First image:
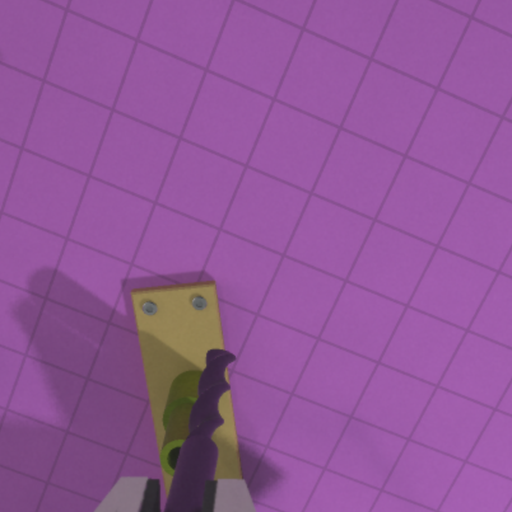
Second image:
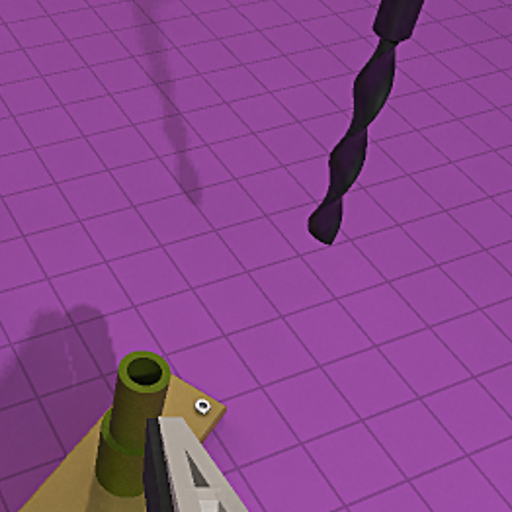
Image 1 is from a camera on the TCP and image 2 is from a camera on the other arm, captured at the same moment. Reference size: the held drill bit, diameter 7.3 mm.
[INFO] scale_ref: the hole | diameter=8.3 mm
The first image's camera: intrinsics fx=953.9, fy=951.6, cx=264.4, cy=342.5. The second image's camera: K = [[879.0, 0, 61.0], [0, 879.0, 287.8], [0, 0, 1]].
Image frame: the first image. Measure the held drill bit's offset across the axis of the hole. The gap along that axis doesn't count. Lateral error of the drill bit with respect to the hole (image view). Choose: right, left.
Right
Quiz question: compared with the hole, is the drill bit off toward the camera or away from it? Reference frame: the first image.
Toward it
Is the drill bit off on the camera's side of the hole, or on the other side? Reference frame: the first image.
the camera's side
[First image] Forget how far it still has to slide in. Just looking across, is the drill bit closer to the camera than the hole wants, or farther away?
closer
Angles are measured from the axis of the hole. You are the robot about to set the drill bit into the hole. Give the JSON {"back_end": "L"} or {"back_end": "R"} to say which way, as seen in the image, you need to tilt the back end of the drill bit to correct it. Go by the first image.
{"back_end": "R"}
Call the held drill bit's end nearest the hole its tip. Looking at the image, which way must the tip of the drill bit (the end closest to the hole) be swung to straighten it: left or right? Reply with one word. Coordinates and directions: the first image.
left
